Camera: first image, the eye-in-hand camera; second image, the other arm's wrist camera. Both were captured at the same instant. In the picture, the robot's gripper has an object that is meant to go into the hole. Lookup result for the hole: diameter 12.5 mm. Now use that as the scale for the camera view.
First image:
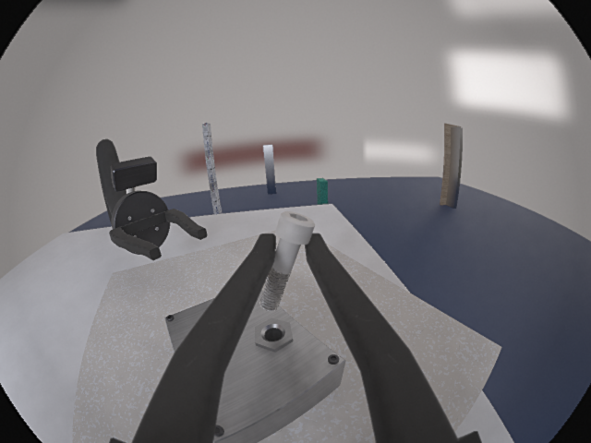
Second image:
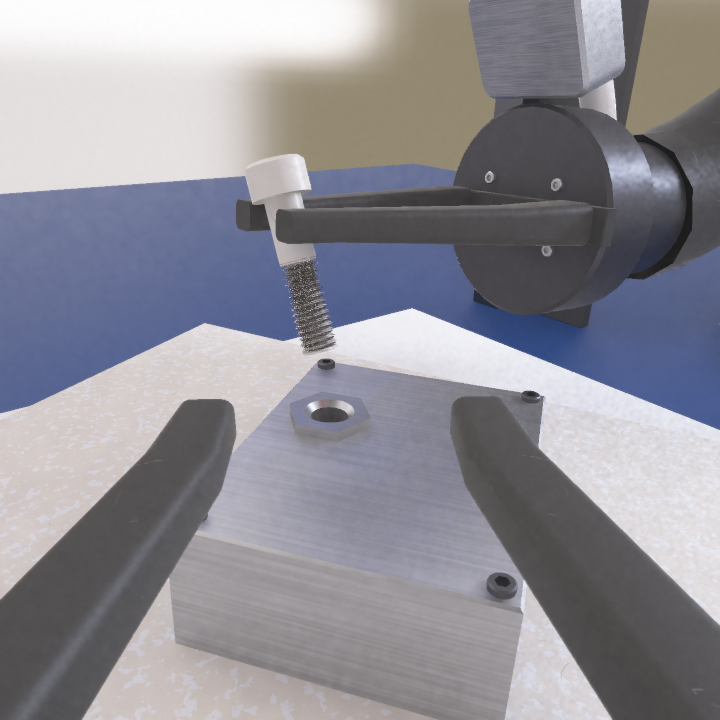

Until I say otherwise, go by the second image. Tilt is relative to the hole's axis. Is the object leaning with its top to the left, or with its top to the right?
Top to the left
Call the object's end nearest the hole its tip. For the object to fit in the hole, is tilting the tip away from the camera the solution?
Yes
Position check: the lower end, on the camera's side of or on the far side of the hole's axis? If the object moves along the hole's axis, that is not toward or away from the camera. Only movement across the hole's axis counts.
camera's side
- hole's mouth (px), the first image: (273, 332)
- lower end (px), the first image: (268, 305)
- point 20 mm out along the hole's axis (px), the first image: (268, 312)
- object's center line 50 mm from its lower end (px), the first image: (293, 234)
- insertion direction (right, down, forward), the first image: [0.06, 0.93, 0.36]
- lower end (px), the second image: (320, 350)
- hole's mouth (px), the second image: (329, 410)
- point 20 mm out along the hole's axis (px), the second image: (330, 355)
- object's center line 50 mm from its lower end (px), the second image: (281, 193)
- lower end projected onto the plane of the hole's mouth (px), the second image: (319, 413)
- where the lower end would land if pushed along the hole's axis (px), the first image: (273, 328)
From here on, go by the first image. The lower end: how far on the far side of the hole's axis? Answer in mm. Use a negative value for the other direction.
+4.0
